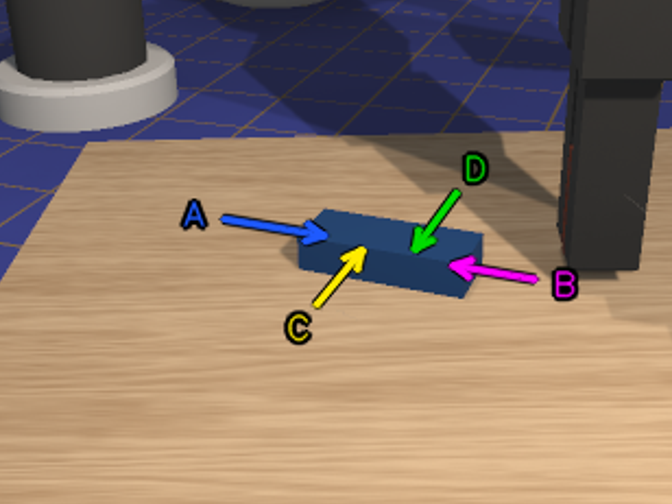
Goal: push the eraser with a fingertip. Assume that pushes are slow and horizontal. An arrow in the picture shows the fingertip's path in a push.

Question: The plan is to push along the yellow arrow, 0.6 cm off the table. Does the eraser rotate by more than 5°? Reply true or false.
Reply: true
